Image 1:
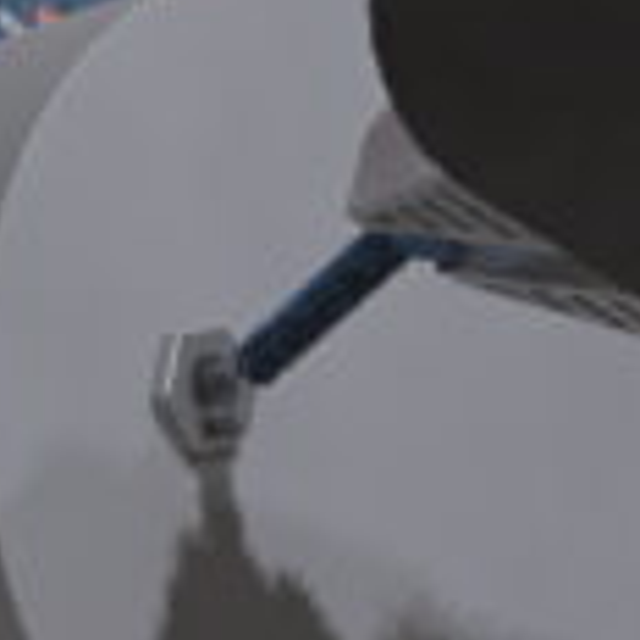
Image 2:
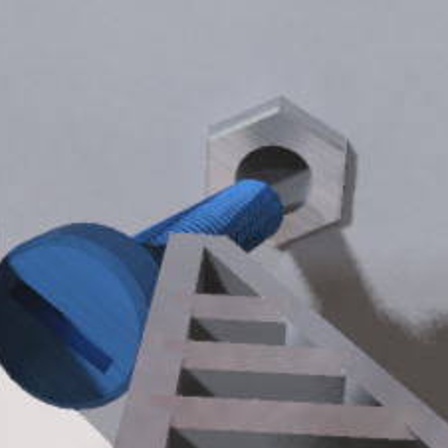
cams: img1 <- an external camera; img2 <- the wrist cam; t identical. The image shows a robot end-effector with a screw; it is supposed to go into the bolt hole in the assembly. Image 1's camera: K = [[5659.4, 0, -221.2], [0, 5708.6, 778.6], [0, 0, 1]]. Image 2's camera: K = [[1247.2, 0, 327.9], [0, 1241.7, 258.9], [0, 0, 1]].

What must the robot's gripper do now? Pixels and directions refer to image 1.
Tilt the screw's tail end 20 deg toward the bottom of the picture and 3 deg to the far side, pivoting on its tip. Shift the screw 1 mm toward the bottom of the picture and 1 mm to the far side. Then guide it straight in.
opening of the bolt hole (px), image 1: x=214, y=385
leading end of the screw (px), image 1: x=253, y=365
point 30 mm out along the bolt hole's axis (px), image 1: x=399, y=342
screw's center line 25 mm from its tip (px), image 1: x=374, y=256
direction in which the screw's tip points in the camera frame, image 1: [-0.46, 0.41, 0.78]
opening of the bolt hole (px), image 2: x=274, y=181
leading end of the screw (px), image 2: x=253, y=210
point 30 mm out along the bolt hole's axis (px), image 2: x=239, y=356
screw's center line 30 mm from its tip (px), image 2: x=117, y=292
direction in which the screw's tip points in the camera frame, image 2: [0.25, -0.22, 0.94]
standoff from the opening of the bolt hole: 8 mm
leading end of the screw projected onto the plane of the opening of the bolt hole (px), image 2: x=261, y=173
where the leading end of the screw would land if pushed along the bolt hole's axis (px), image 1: x=207, y=376
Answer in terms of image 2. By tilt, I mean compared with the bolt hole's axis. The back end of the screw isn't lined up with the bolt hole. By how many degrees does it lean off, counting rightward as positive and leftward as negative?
-15°
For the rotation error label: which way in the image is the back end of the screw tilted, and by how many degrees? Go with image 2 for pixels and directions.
Left, 15°
